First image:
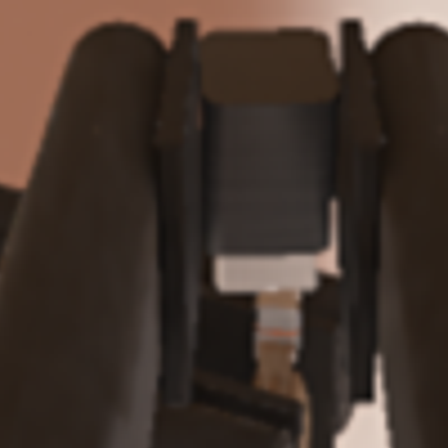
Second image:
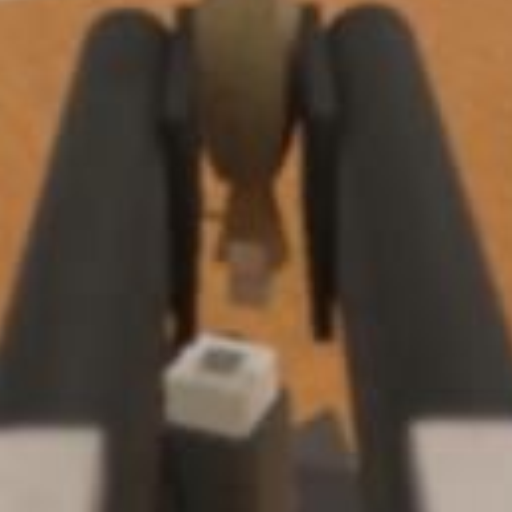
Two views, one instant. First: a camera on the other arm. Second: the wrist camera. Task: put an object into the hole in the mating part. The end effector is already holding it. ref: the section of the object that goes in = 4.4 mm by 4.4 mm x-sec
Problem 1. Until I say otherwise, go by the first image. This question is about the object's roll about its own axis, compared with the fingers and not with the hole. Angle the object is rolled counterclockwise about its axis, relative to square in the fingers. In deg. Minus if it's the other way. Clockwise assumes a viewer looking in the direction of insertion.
-18

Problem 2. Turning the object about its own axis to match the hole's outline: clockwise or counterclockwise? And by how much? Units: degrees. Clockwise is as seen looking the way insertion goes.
clockwise, 7°

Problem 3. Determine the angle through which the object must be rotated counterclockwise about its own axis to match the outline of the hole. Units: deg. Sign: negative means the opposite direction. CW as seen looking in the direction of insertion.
-7

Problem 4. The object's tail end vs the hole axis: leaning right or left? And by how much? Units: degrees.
0°

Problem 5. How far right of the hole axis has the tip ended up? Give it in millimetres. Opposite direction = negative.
1.5

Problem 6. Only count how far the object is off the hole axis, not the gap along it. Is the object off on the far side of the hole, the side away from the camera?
Yes
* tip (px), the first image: (278, 294)
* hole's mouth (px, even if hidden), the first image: (264, 261)
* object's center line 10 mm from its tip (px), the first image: (276, 360)
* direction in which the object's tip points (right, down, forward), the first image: [0.02, -0.79, -0.62]
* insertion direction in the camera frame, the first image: [0.02, -0.81, -0.59]
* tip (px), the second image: (253, 297)
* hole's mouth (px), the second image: (220, 361)
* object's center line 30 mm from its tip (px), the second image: (248, 40)
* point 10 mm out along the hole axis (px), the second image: (215, 282)
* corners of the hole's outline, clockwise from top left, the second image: (209, 345), (250, 353), (231, 377), (190, 368)
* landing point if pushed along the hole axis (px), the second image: (256, 358)
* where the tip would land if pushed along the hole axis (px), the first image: (279, 237)

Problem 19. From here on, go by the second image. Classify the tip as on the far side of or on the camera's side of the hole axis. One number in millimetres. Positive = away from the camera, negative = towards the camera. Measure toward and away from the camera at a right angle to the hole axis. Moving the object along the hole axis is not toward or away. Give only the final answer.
0.0

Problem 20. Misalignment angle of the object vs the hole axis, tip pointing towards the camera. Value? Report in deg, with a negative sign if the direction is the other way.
-1
